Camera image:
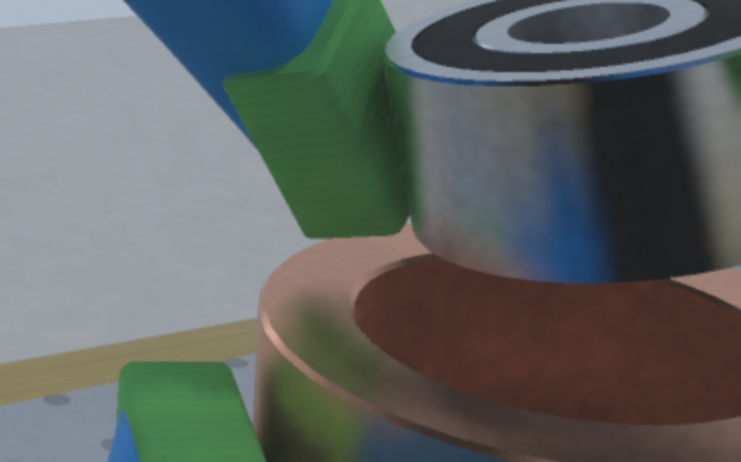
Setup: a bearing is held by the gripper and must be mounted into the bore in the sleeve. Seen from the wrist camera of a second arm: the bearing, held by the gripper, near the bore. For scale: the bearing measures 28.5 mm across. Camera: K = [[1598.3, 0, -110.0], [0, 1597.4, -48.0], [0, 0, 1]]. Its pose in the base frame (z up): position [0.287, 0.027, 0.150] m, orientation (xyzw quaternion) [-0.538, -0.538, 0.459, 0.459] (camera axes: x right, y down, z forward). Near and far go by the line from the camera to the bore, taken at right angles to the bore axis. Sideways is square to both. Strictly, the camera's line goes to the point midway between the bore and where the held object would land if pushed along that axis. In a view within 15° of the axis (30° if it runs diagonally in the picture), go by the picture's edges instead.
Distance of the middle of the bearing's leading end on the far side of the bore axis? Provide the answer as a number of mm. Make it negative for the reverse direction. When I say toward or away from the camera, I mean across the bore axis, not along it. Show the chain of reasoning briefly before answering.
Leading end at (615, 205), bore at (561, 326)
Gap along the axis ≈ 8.7 mm
Pushed straight in, it lands at (605, 317)
Its miss has a component of 15.3 px to the far side
Scale that way ≈ 5.24 px/mm
Offset = 15.3 / 5.24 = 2.9 mm
Answer: 2.9

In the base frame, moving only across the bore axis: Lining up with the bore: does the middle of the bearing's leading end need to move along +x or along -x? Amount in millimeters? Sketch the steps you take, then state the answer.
Move right ≈ -2.8 mm, along [0.42, 0.91, -0.01]
Move to the far side ≈ -2.9 mm, along [-0.91, 0.42, 0.03]
x: -2.8 × 0.42 + -2.9 × -0.91 = 1.5 mm
Answer: 1.5 mm +x

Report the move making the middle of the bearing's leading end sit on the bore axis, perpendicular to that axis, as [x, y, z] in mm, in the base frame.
[1.5, -3.8, -0.1]

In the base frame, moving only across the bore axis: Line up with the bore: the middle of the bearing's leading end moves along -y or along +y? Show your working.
Move right ≈ -2.8 mm, along [0.42, 0.91, -0.01]
Move to the far side ≈ -2.9 mm, along [-0.91, 0.42, 0.03]
y: -2.8 × 0.91 + -2.9 × 0.42 = -3.8 mm
Answer: -y

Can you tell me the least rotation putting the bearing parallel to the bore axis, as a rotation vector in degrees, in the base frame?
[-12, 3, 0]

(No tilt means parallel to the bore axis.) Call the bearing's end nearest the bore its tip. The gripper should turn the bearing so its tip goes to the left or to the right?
So the tip goes to the left.

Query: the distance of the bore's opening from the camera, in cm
12.9 cm

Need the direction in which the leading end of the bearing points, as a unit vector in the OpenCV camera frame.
[0.21, 0.97, 0.13]

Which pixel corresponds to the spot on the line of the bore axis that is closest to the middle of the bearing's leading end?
(571, 212)

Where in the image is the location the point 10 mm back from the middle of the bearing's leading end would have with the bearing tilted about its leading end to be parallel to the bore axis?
(628, 71)
